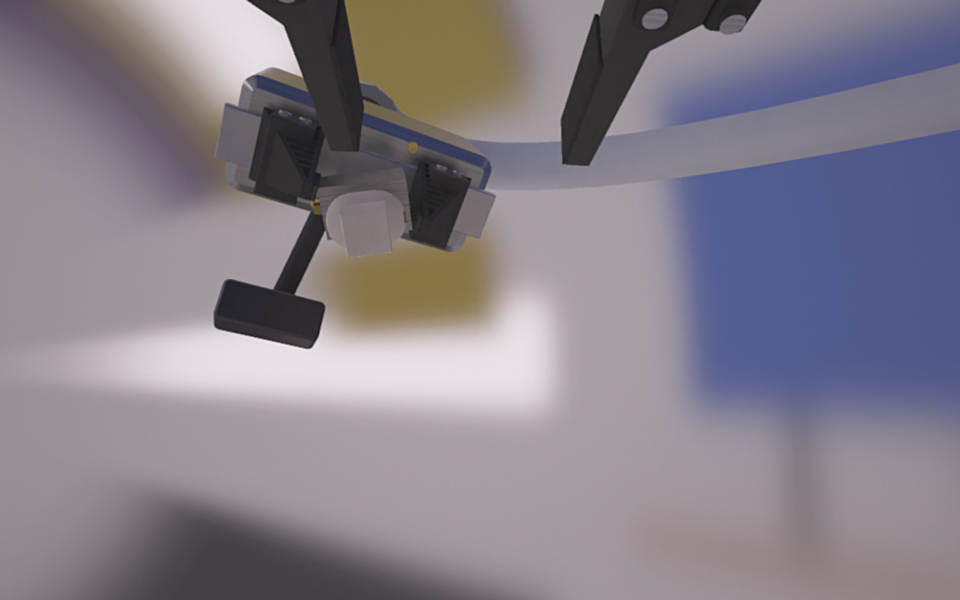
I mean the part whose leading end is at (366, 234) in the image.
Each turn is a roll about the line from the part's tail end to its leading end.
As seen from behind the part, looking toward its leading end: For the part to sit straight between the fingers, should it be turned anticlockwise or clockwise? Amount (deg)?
25 degrees anticlockwise
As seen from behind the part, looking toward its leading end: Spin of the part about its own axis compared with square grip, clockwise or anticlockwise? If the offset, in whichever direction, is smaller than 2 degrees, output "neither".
clockwise
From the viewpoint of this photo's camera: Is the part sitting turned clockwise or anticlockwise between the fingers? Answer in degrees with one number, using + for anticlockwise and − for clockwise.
25
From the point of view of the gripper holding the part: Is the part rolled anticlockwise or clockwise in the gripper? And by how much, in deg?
25 degrees clockwise
